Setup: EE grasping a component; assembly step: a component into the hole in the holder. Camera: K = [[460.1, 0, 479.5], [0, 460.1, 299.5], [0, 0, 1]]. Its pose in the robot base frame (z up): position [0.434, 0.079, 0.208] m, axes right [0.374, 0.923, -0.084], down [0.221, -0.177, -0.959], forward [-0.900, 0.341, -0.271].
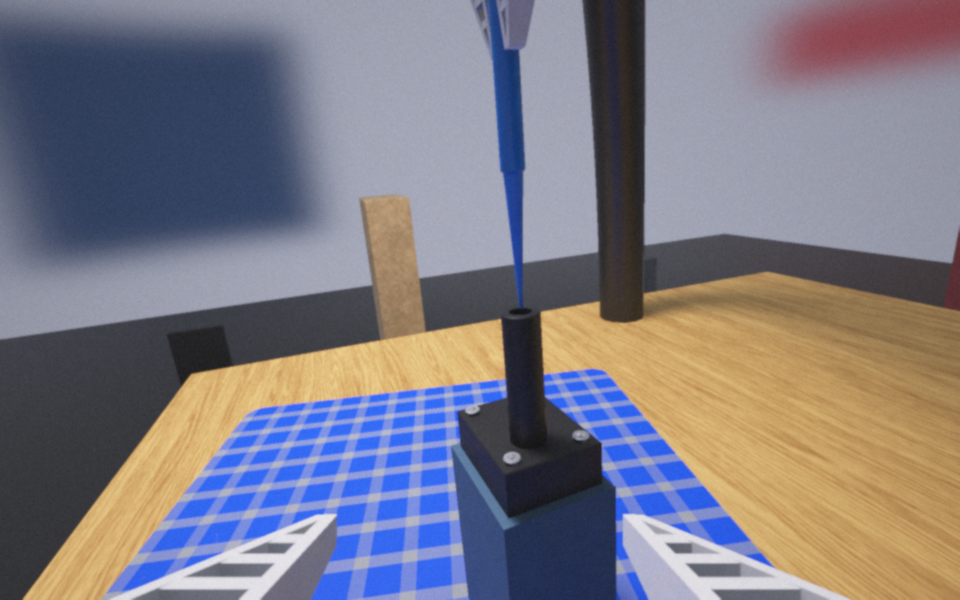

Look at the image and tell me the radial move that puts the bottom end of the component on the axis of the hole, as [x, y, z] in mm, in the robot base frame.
[-0.1, -0.3, 0.0]
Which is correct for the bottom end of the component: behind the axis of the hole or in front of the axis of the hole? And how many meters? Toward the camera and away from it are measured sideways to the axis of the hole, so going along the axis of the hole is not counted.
0.0001 m behind
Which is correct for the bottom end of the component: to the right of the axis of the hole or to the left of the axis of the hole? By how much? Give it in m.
0.0004 m right
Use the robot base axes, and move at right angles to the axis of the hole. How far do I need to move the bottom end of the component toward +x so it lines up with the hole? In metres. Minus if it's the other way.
-0.0001
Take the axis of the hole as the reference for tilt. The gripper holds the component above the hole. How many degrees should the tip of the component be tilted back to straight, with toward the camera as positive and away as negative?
+4°
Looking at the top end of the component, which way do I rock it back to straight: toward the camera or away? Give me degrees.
Away from the camera, 4°
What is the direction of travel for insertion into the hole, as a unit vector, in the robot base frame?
[0.00, 0.00, -1.00]
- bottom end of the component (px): (521, 308)
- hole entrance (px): (520, 311)
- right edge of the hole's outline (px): (532, 310)
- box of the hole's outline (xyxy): [508, 307, 532, 315]
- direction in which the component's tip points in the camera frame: [0.09, 0.94, 0.33]
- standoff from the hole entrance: 0.0012 m
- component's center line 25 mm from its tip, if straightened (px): (516, 238)
